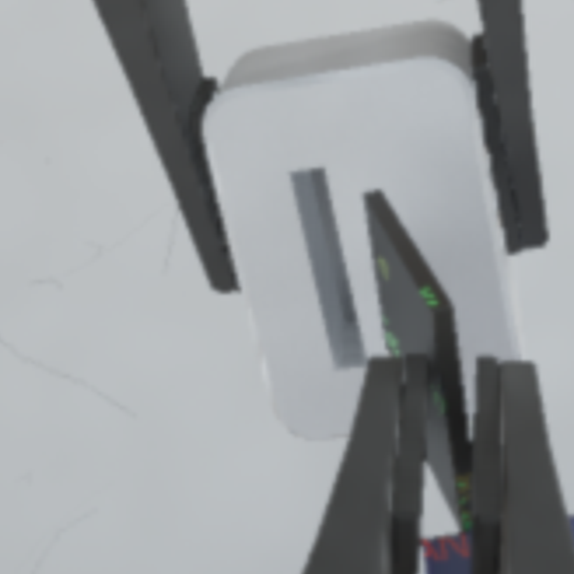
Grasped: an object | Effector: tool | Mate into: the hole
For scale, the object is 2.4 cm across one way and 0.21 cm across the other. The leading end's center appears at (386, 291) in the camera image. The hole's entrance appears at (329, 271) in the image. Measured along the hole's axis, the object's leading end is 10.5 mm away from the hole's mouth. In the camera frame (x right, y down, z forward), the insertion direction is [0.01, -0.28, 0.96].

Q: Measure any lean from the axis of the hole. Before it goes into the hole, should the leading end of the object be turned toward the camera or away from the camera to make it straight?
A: toward
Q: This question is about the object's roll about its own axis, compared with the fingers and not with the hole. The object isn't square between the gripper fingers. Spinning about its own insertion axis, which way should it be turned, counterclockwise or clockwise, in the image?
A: clockwise
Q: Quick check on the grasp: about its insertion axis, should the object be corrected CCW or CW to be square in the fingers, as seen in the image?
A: CW
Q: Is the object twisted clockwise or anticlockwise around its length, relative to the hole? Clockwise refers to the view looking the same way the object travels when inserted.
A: clockwise
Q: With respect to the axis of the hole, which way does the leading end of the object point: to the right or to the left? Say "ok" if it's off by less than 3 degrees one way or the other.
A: left
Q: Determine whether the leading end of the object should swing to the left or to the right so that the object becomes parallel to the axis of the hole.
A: right
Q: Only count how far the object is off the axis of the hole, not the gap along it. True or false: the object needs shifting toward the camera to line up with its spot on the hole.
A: False
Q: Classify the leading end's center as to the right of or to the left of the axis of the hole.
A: right
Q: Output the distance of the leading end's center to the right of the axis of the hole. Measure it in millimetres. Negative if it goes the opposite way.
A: 7
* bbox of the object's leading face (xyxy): [361, 187, 409, 389]
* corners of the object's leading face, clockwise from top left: (361, 191), (380, 187), (409, 385), (391, 389)
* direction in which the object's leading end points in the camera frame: [-0.26, -0.23, 0.94]
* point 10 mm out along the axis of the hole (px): (320, 310)
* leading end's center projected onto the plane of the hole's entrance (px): (391, 252)
